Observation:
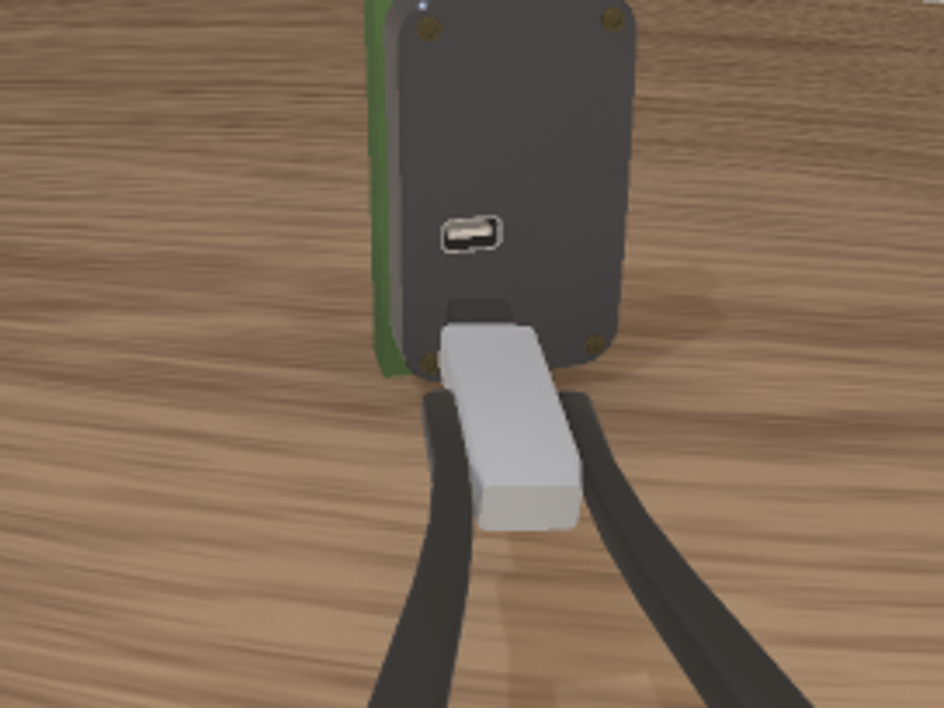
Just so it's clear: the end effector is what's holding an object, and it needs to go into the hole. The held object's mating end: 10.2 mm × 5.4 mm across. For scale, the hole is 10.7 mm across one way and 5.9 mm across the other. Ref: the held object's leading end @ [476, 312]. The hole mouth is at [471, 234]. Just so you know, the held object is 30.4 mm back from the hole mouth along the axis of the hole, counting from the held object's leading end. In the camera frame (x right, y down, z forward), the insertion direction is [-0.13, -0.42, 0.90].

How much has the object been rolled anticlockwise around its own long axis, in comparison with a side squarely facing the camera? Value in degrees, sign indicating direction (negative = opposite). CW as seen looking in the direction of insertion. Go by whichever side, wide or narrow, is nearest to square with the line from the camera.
-19
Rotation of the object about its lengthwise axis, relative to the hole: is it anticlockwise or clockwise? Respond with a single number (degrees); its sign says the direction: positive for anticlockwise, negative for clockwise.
-4
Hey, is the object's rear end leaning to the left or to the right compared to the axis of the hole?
Left
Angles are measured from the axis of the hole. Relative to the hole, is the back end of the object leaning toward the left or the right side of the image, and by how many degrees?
Toward the left side, 8 degrees
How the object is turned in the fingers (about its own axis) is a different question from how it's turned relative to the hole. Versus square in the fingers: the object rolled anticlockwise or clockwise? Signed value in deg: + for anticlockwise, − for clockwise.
0
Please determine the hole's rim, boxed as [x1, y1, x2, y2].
[444, 217, 499, 251]
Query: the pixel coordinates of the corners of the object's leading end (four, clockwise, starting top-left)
[447, 297], [508, 298], [505, 327], [445, 326]
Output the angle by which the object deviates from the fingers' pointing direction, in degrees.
0
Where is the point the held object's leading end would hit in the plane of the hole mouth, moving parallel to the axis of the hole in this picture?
[434, 239]
